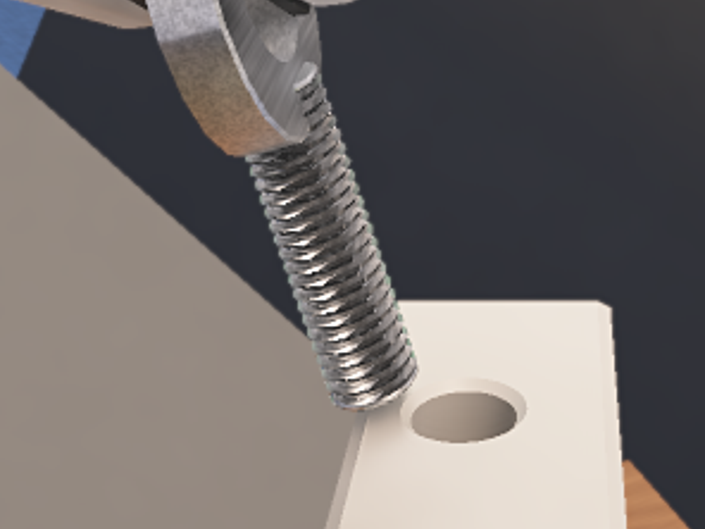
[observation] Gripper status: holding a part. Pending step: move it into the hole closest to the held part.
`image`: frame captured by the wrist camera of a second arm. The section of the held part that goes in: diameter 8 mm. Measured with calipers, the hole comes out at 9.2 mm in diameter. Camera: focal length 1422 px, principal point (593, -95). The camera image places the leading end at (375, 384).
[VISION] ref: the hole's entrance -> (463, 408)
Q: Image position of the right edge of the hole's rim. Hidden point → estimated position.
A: (516, 405)

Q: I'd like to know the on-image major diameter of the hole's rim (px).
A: 106

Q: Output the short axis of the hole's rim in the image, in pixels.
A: 54

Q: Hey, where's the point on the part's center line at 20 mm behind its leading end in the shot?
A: (304, 178)

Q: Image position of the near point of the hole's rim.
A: (465, 437)

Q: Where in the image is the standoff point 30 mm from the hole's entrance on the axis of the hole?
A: (461, 74)

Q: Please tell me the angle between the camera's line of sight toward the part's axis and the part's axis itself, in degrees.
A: 61

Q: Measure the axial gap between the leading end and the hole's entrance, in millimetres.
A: 2

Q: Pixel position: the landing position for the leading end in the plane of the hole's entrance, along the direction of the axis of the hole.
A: (376, 409)

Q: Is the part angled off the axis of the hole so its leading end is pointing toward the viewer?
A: No

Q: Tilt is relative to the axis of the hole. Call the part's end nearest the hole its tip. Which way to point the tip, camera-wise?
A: Toward the camera.

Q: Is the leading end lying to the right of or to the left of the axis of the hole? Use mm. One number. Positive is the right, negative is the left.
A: -8

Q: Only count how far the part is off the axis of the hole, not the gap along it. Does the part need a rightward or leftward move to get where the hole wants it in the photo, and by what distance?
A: Rightward, 8 mm

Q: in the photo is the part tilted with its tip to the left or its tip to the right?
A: right

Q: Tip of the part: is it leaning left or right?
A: Right.
